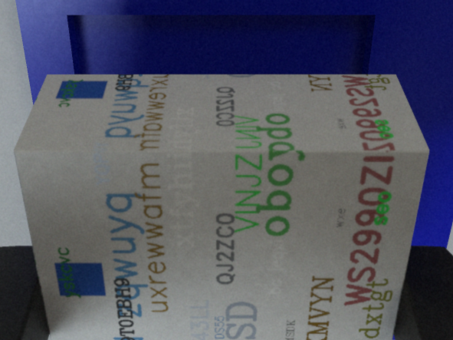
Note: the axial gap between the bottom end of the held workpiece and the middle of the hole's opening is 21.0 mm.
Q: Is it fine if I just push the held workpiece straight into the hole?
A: Yes. It's lined up and straight, so push it straight in.
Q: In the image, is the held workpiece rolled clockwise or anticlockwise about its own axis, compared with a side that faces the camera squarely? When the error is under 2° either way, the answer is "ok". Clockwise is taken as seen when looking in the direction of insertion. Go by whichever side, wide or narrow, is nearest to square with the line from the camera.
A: ok
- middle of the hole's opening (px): [221, 151]
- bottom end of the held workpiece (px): [221, 218]
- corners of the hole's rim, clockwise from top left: [66, 15], [375, 15], [343, 260], [98, 260]
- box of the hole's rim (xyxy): [66, 15, 375, 260]
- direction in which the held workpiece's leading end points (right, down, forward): [0.00, -0.62, 0.78]
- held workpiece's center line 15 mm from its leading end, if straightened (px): [221, 281]
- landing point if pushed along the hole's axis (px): [221, 149]
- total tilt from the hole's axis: 0.0°
